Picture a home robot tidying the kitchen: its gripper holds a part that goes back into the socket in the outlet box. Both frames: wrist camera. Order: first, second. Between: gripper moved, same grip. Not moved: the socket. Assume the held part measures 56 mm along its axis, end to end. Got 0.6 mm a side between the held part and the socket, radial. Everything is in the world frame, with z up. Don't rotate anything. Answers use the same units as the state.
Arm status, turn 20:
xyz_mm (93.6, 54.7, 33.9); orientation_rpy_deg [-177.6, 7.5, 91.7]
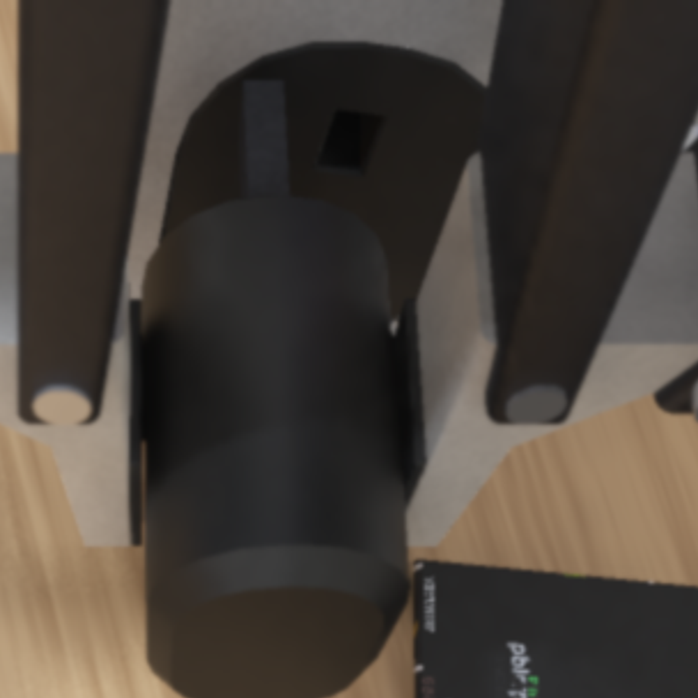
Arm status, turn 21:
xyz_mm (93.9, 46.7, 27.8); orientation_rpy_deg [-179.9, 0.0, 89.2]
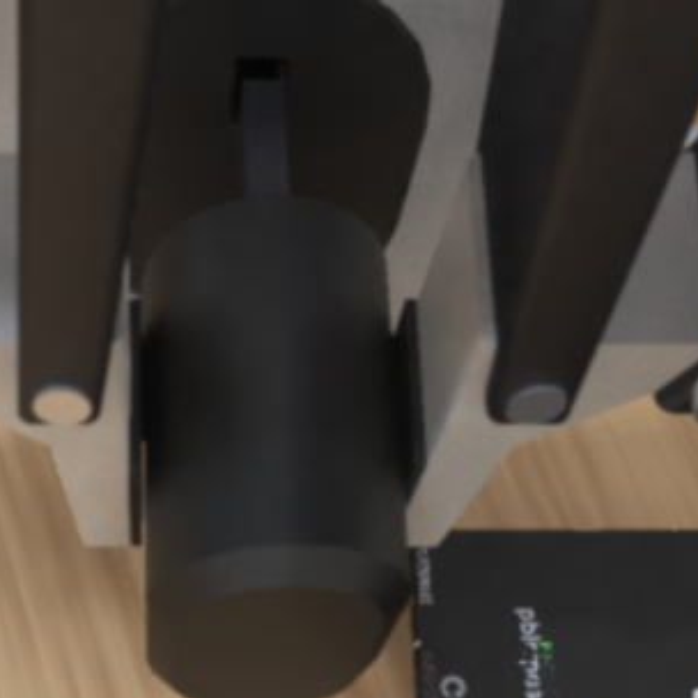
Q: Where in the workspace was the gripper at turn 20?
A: (93.6, 54.7, 33.9)
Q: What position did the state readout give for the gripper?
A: (93.9, 46.7, 27.8)
